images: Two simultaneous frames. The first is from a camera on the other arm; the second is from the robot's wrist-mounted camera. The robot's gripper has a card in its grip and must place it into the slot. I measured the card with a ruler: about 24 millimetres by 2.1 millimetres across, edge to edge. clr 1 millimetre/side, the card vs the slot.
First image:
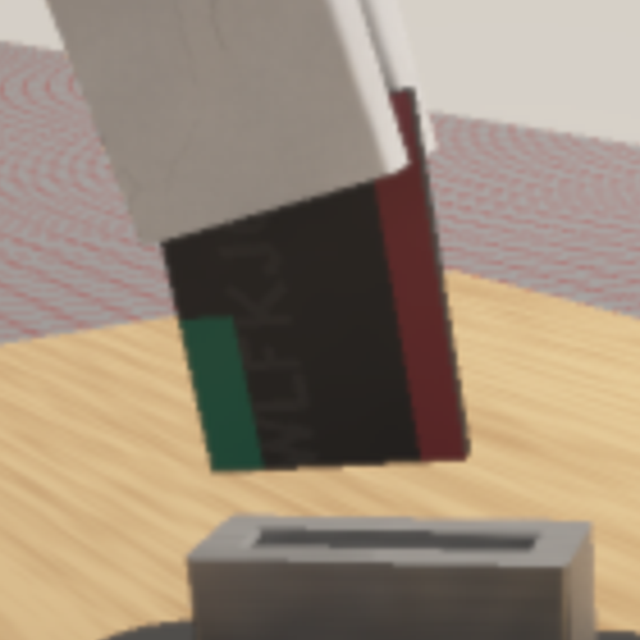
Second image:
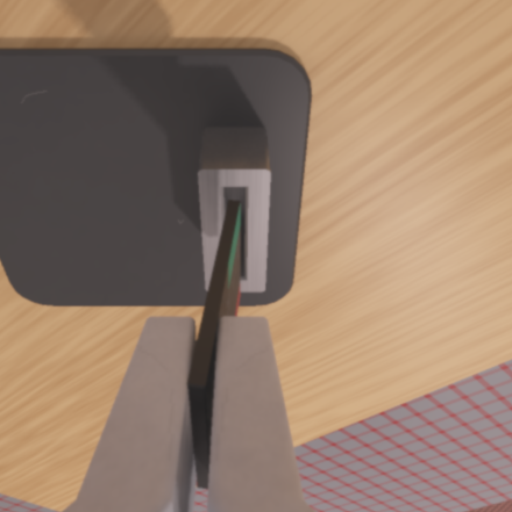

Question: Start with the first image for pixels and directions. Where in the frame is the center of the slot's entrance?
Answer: (390, 539)
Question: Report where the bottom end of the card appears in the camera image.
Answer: (340, 463)
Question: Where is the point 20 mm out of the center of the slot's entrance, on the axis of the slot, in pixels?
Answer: (373, 319)
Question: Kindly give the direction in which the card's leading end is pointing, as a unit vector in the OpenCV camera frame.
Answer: [0.14, 0.87, 0.48]
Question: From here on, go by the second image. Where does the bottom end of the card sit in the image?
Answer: (234, 250)
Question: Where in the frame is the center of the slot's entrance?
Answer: (234, 237)
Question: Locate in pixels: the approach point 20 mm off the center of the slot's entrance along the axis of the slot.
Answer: (233, 329)
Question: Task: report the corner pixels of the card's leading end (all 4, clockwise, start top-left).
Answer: (228, 198), (240, 199), (240, 295), (229, 294)
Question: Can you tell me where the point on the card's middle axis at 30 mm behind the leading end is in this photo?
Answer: (203, 425)
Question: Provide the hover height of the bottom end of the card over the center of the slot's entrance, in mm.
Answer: 7.0 mm
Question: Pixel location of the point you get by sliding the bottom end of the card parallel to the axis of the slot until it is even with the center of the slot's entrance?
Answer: (235, 222)
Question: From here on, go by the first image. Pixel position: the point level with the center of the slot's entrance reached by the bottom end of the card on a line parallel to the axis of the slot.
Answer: (346, 538)
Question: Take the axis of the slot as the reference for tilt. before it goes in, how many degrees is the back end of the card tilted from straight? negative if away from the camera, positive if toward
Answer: +6°
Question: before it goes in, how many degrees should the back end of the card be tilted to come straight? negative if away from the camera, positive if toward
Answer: -6°
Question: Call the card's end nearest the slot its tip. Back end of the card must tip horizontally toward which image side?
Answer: Right
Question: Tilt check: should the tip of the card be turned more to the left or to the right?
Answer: left
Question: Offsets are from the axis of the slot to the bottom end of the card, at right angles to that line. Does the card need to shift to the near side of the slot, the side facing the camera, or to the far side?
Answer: near
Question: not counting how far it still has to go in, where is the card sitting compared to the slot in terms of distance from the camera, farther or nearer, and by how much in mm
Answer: farther, 1.3 mm
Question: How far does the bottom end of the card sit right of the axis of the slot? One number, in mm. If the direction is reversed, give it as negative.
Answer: -3.9
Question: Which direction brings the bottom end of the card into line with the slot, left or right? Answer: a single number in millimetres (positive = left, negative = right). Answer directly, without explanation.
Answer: -3.9
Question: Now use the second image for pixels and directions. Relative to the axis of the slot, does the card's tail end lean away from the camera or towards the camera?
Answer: Towards
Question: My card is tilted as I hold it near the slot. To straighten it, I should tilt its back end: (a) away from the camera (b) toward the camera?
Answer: a
